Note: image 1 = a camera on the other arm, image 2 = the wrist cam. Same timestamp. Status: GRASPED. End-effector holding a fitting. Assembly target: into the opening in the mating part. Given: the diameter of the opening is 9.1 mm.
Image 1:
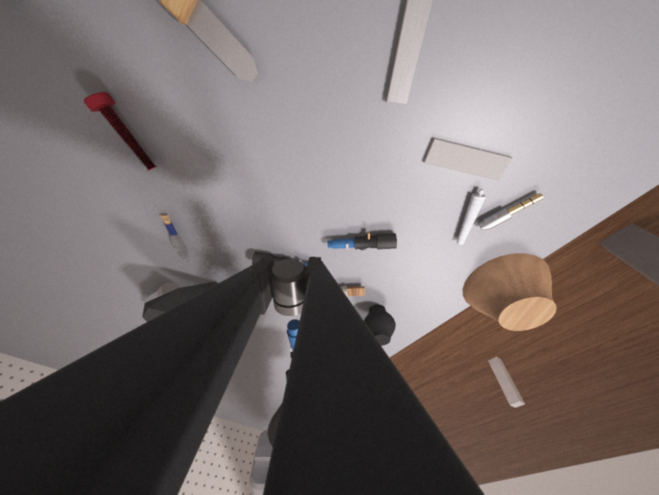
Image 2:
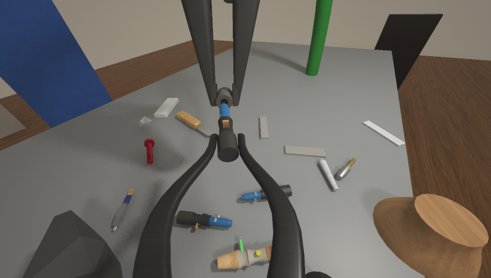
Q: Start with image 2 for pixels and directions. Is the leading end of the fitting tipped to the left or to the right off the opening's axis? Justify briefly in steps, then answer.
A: Leading end at (223, 106)
50 mm back along its center line: (226, 136)
If it were straight, that would be at (221, 134)
The difference has a component of 5.3 px to the right
At about 1.17 px/mm, that's 5.3 / 1.17 = 4.5 mm
Its tail end leans asin(4.5 / 50) = 5° that way, so its leading end points to the left
=> Left
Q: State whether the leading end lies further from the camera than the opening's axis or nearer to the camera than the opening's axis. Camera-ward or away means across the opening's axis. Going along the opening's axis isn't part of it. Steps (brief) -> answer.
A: Image 2: leading end at (223, 106), opening at (224, 102)
Image 1: leading end at (293, 324), opening at (291, 303)
Let g be the gap along the axis, d the offset away from image 2's camera, and s the offset to the right in image 2
s ≈ 0.1 mm
In image 2 it looks 4.3 mm out along the axis: 0.44 g + 0.9 d = 4.3
In image 1 it looks 12.2 mm out along the axis: 0.71 g - 0.7 d + 0.05 s = 12.2
Solving: g = 14.8 mm, d = -2.4 mm
=> Nearer
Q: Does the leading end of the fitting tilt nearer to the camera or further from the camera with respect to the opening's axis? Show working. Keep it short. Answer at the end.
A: Leading end at (223, 106)
50 mm back along its center line: (226, 136)
If it were straight, that would be at (221, 134)
The difference has a component of 2.0 px further from the camera
At about 0.93 px/mm, that's 2.0 / 0.93 = 2.2 mm
Its tail end leans asin(2.2 / 50) = 3° that way, so its leading end points nearer to the camera
=> Nearer
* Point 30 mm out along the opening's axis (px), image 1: (295, 338)
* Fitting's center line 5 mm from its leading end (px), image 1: (295, 330)
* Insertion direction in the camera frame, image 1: [0.01, -0.84, -0.54]
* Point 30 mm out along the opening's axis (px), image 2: (223, 115)
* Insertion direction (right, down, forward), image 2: [-0.03, -0.62, 0.78]
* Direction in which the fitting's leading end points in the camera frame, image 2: [-0.11, -0.66, 0.74]
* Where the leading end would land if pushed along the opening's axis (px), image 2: (224, 100)
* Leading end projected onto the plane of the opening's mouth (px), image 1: (291, 306)
